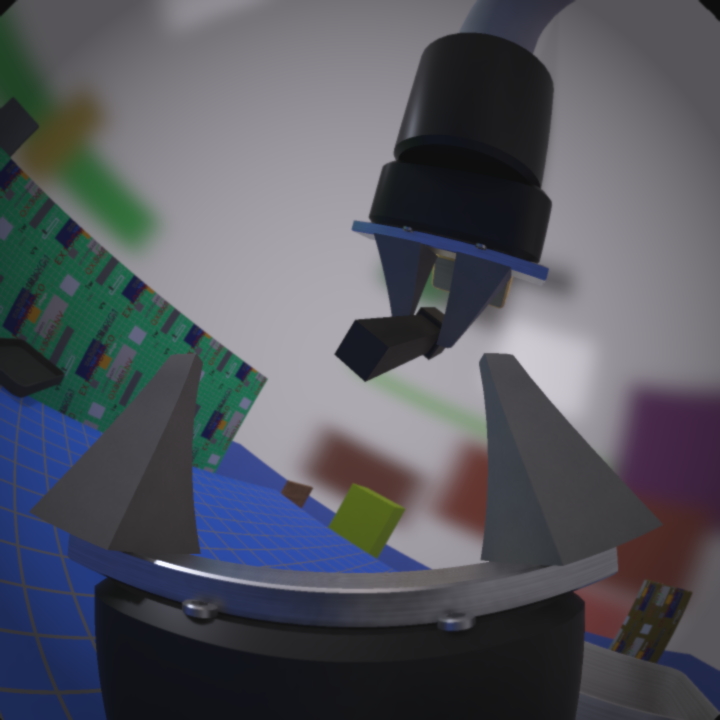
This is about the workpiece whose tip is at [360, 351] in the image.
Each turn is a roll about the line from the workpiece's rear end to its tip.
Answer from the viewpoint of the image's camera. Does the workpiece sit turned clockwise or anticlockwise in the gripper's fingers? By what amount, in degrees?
19 degrees clockwise

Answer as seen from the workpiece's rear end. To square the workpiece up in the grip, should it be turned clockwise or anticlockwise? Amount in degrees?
19 degrees clockwise

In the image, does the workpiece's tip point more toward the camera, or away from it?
Toward

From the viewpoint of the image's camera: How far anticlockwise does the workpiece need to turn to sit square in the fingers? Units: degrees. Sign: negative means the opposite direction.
19

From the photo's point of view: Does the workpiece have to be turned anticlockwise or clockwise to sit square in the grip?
Anticlockwise
